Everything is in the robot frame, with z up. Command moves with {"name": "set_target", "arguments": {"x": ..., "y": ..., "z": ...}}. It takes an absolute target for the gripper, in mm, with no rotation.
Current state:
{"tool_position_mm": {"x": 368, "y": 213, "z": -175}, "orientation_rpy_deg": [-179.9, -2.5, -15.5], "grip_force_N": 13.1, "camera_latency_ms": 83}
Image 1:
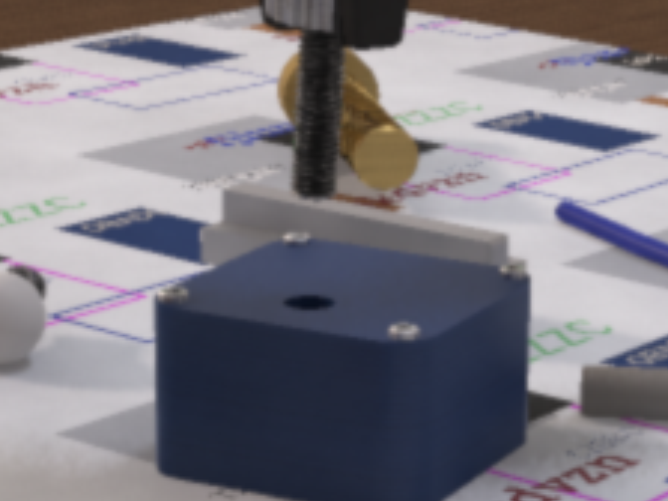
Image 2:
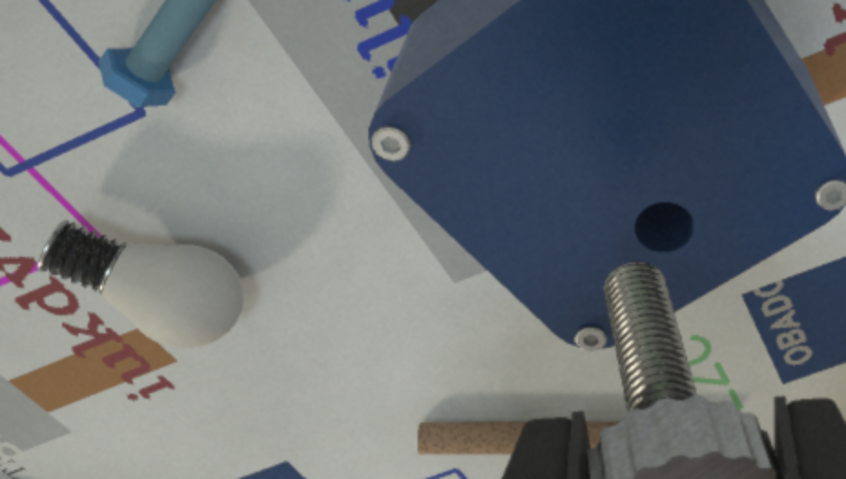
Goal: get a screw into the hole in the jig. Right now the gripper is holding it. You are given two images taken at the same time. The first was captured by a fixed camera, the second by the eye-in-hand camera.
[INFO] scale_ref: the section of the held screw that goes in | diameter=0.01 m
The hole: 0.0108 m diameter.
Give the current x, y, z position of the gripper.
{"x": 368, "y": 213, "z": -175}
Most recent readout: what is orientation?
[-179.9, -2.5, -15.5]
